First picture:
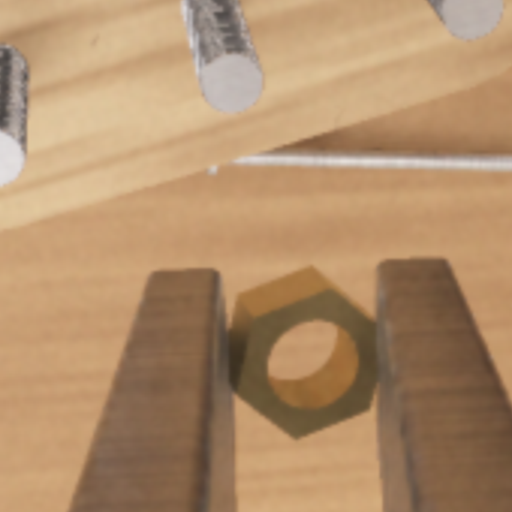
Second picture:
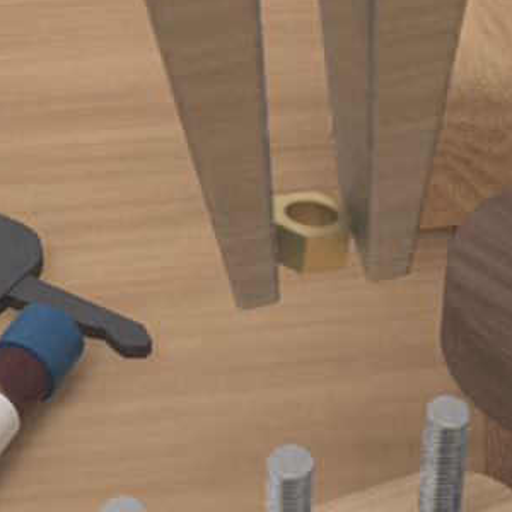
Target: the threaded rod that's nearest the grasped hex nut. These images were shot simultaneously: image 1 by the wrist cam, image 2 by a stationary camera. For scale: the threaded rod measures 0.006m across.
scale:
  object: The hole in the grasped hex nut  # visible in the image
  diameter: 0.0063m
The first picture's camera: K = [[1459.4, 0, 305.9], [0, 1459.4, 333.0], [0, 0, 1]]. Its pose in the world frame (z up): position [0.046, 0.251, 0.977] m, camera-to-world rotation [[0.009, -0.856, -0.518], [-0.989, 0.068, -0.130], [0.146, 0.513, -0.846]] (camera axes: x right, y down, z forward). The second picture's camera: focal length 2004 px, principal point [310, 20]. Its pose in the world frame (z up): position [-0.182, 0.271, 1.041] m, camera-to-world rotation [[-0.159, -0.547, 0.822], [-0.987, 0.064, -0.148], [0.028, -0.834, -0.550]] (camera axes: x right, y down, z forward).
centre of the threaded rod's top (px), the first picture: [232, 84]
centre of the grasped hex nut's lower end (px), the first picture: [293, 338]
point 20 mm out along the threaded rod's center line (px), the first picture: [258, 177]
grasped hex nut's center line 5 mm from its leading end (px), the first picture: [312, 364]
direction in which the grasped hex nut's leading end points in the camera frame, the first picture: [-0.27, -0.35, 0.90]
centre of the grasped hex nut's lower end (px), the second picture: [305, 252]
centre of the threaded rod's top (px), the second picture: [290, 459]
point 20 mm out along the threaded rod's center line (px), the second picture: [294, 342]
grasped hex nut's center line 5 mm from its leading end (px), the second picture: [311, 214]
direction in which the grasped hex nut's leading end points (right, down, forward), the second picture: [-0.12, 0.92, 0.38]
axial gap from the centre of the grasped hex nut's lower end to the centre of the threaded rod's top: 37.7 mm
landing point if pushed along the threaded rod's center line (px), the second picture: [297, 483]
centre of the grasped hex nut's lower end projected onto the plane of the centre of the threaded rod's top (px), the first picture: [236, 126]

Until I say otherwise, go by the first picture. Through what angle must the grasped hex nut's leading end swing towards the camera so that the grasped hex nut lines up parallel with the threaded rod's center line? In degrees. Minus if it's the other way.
8

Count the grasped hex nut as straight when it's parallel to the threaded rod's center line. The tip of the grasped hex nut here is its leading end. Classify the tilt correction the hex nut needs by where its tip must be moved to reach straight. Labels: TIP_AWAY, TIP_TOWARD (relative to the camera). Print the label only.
TIP_TOWARD

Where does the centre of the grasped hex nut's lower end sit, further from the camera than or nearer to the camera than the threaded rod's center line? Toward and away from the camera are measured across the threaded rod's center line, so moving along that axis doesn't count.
further

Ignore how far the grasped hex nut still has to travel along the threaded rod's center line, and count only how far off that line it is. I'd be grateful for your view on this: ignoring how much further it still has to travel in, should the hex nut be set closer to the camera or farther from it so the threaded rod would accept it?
closer

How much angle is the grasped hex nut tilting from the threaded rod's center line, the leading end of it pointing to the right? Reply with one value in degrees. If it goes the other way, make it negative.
-9
